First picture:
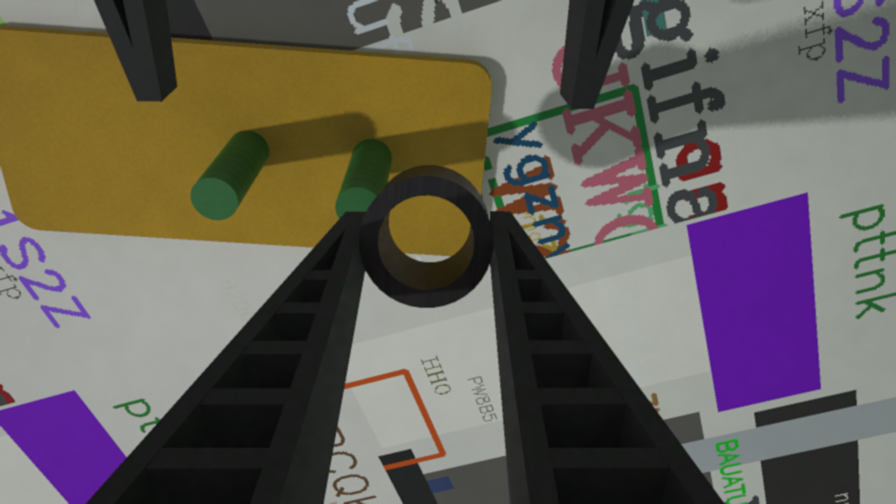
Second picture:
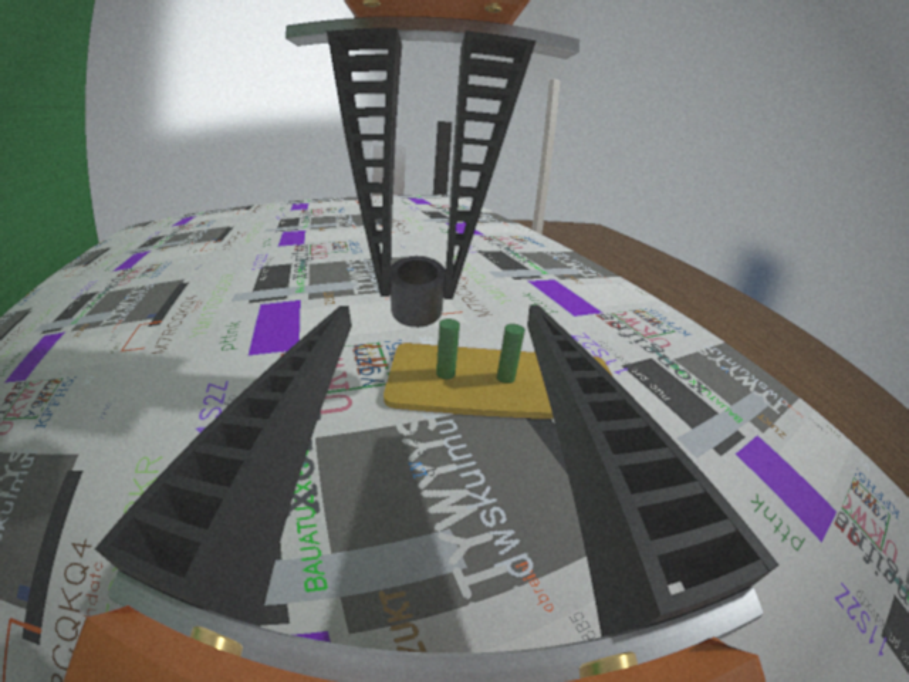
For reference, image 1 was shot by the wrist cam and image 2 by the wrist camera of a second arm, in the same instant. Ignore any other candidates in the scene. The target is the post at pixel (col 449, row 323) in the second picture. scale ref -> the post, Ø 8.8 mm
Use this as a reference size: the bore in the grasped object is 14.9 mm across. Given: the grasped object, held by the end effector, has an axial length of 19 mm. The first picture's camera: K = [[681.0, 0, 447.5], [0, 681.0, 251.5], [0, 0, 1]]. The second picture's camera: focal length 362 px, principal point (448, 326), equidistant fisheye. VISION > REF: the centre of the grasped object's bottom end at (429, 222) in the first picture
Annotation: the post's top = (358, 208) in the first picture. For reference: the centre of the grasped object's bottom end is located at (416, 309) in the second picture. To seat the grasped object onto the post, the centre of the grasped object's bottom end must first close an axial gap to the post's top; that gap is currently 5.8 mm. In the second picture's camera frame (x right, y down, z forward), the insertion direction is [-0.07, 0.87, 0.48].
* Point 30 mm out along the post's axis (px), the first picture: (335, 296)
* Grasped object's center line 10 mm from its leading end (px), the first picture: (427, 232)
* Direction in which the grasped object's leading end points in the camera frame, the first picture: [0.00, -0.21, 0.98]
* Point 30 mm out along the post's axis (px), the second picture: (455, 252)
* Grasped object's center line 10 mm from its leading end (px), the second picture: (417, 290)
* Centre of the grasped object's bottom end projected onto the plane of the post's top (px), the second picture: (416, 322)
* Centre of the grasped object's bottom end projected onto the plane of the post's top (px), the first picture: (430, 208)

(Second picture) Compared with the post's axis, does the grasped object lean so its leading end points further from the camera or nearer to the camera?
Further

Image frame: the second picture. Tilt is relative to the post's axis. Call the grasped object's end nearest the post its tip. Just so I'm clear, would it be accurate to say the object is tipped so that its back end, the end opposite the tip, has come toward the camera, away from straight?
Yes

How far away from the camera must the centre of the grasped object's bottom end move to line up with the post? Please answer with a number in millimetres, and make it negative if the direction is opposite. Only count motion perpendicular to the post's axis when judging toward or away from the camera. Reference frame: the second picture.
0.4

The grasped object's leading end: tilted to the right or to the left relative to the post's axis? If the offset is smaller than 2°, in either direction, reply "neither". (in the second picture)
neither
